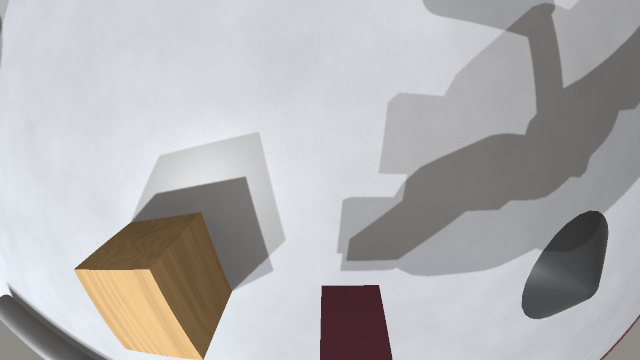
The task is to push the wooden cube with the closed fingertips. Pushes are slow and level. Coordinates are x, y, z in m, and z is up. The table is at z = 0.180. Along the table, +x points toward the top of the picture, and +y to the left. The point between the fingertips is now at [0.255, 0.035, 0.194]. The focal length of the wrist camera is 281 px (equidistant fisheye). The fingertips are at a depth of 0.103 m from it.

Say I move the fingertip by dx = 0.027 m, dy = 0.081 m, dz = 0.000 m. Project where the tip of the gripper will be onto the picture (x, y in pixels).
[146, 223]

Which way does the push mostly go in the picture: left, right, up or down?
left

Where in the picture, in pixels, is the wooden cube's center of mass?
[158, 284]

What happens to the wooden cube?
It slides, and turns counterclockwise by about 45° (seen from above).
